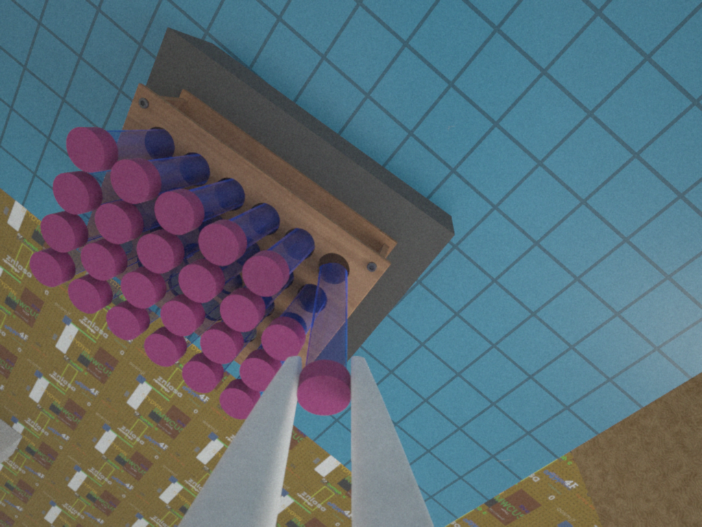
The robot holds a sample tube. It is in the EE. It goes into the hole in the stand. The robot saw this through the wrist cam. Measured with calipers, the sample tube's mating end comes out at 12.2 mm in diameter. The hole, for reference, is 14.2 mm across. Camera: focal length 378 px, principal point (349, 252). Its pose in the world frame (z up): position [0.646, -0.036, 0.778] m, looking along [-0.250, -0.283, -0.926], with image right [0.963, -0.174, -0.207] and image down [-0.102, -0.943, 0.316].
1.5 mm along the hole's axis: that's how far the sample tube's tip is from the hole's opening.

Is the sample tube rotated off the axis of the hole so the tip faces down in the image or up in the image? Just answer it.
Up
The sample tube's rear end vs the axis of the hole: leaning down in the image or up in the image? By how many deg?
Down, 7.4°
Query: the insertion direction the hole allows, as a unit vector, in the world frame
[0.00, 0.00, -1.00]
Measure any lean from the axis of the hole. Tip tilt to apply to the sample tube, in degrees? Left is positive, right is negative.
-11.9°
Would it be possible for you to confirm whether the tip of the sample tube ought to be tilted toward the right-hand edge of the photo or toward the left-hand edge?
It ought to be tilted toward the right-hand edge.
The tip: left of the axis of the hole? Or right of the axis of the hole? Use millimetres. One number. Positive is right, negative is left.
0.4
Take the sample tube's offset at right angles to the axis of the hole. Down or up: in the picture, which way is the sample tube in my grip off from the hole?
down
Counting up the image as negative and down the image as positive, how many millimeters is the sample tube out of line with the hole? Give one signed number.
+1.9 mm
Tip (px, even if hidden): (333, 274)
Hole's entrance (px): (333, 268)
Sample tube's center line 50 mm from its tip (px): (327, 355)
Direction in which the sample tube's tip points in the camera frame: [0.00, -0.44, 0.90]
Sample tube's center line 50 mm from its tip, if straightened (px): (292, 335)
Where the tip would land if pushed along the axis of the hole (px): (334, 273)
